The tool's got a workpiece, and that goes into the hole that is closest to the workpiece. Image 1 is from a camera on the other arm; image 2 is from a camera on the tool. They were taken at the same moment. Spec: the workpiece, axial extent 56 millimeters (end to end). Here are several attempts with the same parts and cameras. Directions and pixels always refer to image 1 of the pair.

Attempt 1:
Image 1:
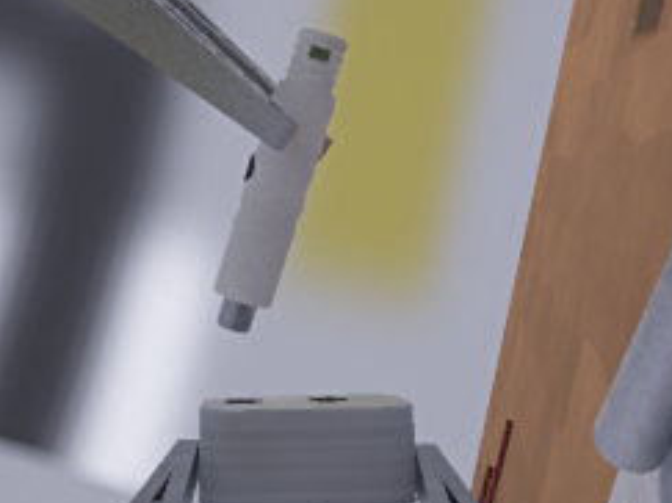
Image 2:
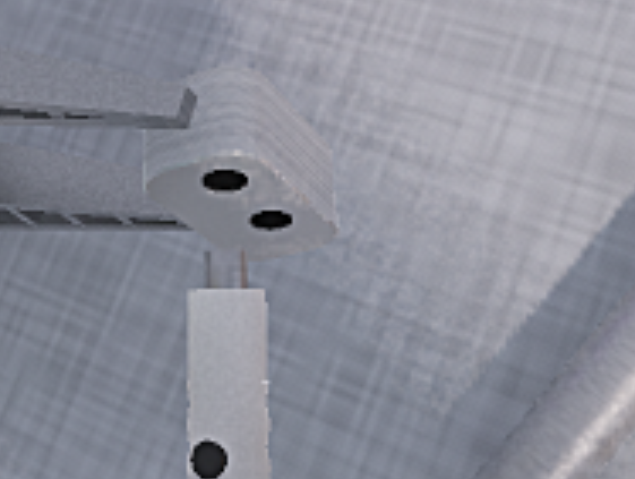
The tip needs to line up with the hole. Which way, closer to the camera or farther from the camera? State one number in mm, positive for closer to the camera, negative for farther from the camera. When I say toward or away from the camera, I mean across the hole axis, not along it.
1.1
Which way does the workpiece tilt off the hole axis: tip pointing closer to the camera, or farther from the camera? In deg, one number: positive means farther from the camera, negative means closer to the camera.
10
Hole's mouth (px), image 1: (242, 401)
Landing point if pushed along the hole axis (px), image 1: (232, 400)
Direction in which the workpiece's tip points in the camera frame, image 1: [-0.30, 0.95, 0.00]

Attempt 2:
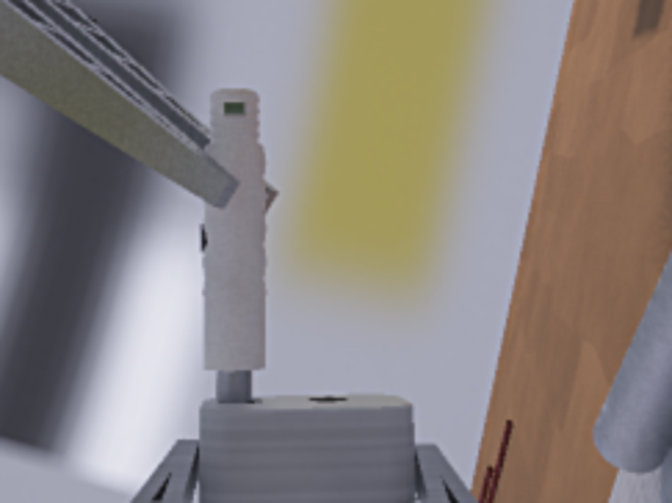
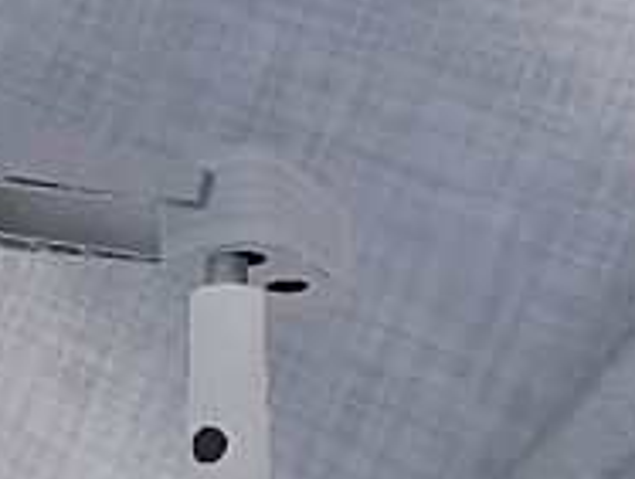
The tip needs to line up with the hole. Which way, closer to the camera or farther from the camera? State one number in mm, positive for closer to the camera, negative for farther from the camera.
-2.1
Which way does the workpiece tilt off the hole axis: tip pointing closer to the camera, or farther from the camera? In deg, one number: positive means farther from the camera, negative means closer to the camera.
0
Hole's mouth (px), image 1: (242, 401)
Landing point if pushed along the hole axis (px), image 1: (234, 402)
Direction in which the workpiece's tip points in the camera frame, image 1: [0.01, 0.99, -0.16]

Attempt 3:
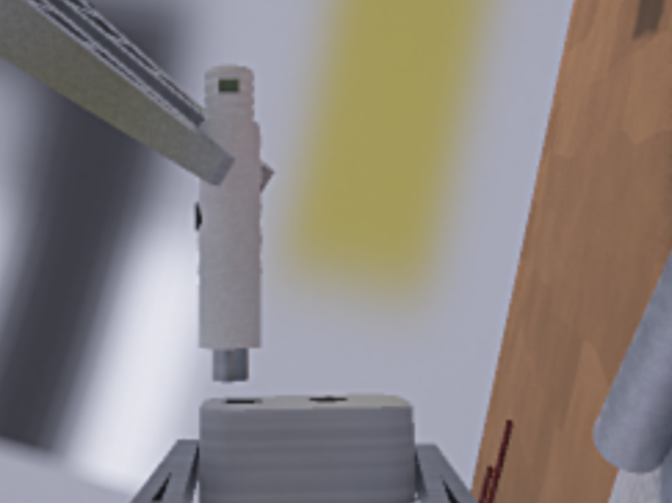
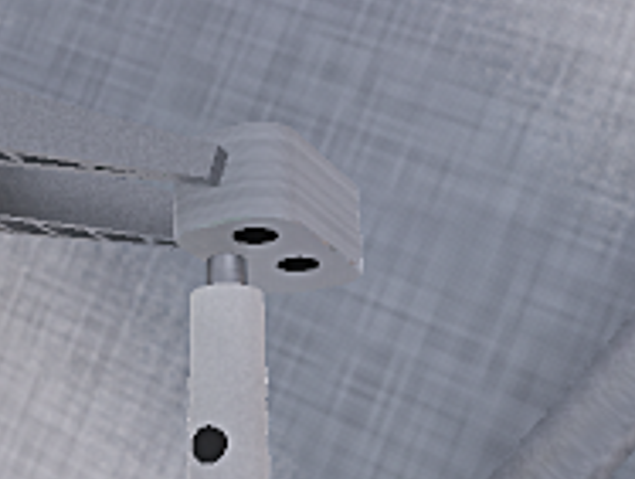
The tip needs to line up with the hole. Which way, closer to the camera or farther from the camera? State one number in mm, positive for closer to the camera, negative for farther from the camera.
-3.9
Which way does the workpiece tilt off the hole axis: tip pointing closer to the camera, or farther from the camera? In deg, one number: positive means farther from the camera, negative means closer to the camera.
0
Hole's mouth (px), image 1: (242, 401)
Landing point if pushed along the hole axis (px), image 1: (230, 403)
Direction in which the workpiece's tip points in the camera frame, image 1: [0.01, 0.99, -0.16]
